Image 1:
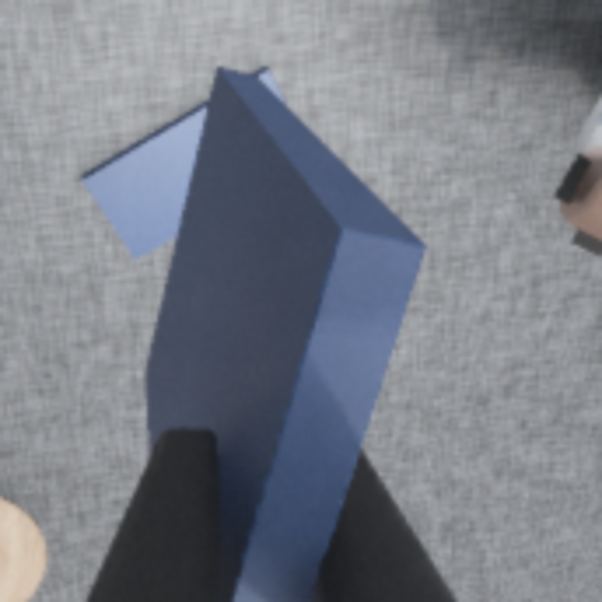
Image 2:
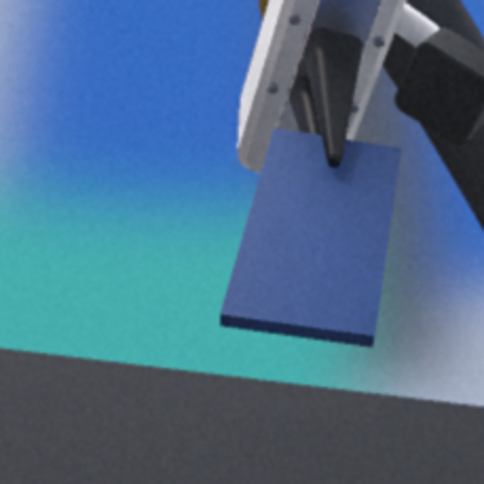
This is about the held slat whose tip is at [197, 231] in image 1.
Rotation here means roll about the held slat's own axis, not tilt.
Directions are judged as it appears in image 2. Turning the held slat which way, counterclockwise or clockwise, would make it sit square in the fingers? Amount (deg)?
Clockwise, 11.4 degrees
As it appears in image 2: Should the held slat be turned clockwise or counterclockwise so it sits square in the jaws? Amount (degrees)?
Clockwise, 11.4 degrees
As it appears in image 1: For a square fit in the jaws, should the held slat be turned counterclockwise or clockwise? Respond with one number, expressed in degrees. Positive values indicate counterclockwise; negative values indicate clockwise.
11.4
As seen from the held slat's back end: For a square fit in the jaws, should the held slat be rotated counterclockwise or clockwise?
Counterclockwise
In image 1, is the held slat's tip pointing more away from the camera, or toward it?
Away
